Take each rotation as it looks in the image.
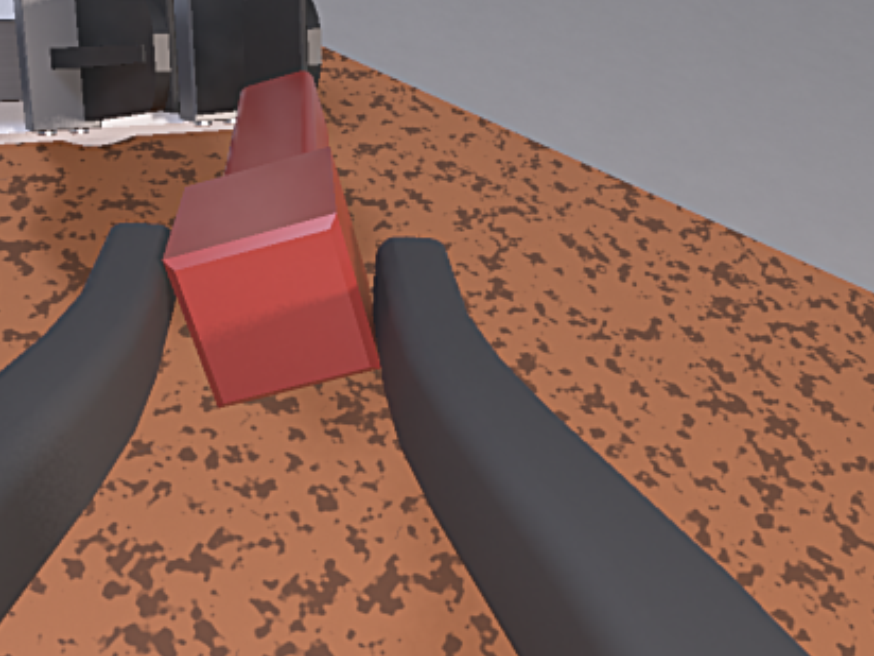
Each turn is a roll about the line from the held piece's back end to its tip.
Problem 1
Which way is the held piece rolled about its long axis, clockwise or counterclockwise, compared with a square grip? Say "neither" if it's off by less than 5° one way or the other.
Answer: counterclockwise
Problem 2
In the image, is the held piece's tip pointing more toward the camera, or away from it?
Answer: away
